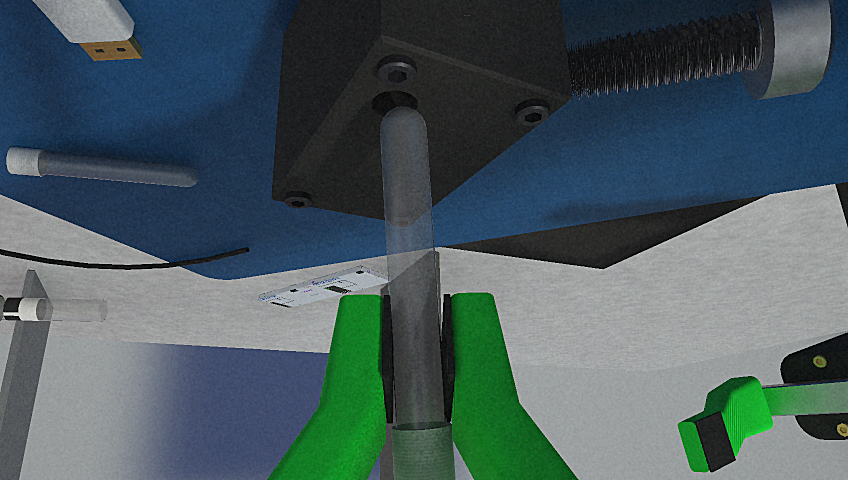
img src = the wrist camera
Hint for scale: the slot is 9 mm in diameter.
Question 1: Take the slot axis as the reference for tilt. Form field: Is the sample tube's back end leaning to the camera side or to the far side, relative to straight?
The back end leans 11° to the far side.

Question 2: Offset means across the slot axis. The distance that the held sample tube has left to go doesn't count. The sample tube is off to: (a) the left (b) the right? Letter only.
b

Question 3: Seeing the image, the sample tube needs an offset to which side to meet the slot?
The left

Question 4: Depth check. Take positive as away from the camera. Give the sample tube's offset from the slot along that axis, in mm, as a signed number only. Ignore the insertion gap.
-4.8

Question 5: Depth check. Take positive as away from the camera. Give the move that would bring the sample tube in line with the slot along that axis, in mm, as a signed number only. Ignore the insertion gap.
+4.8

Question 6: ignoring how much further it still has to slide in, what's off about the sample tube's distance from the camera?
it's too close

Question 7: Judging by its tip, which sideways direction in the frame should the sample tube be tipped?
Right

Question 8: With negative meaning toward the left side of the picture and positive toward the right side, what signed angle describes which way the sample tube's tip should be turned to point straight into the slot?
+3°
